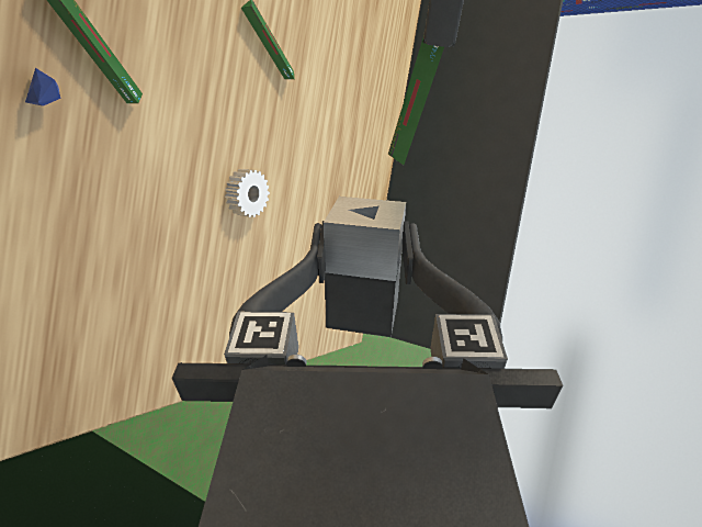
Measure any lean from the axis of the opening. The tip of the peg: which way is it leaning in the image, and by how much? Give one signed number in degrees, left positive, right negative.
12°

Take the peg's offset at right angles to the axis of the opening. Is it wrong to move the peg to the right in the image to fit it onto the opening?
Yes

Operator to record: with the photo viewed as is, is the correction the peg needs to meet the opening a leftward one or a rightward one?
Leftward

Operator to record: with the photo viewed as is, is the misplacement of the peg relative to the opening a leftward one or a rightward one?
Rightward

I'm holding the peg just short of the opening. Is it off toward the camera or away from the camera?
It's off away from the camera.

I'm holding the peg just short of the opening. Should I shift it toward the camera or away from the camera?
I should shift it toward the camera.

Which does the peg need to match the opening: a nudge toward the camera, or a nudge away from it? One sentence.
It needs a nudge toward the camera.

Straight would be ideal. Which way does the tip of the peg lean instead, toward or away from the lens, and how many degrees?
Away from the lens, 16°

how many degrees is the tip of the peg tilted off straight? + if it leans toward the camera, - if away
-16°

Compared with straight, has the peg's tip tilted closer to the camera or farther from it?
Farther from the camera.
